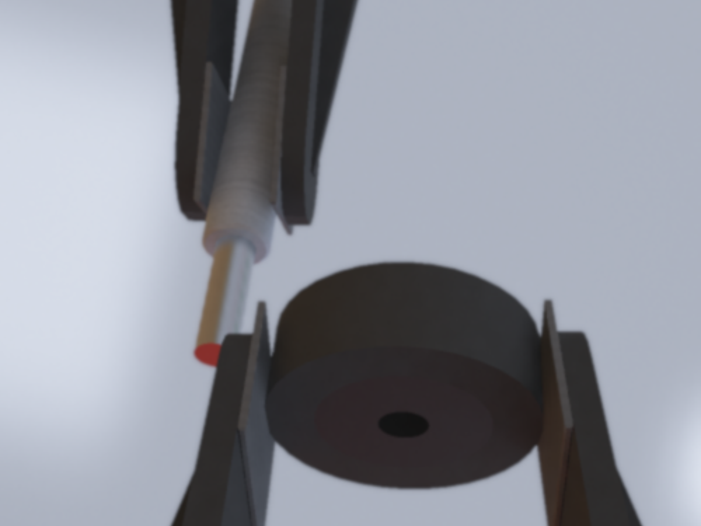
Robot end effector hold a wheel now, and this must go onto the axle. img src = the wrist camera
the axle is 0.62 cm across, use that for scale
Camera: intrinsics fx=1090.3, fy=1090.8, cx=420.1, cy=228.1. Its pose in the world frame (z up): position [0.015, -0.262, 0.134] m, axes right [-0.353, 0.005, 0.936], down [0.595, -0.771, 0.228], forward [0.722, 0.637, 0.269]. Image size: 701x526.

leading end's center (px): (408, 339)
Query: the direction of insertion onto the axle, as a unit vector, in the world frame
[0.00, 1.00, 0.03]
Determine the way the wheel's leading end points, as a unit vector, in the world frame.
[0.00, 1.00, 0.03]
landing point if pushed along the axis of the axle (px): (408, 338)
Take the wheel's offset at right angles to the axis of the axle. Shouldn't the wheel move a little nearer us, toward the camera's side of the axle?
No
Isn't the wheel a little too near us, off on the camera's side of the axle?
Yes
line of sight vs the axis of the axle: 57.5 deg
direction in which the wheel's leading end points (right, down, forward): [0.04, -0.76, 0.65]
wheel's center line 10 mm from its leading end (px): (404, 402)
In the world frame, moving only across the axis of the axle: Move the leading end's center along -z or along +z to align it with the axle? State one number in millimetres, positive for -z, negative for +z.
24
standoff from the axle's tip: 0 mm
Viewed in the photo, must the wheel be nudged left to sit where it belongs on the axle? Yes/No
Yes
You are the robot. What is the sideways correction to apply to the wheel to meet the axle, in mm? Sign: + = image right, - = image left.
-26 mm
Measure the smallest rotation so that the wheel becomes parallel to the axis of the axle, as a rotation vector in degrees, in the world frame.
[0, 0, 0]
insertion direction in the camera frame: [0.04, -0.76, 0.65]
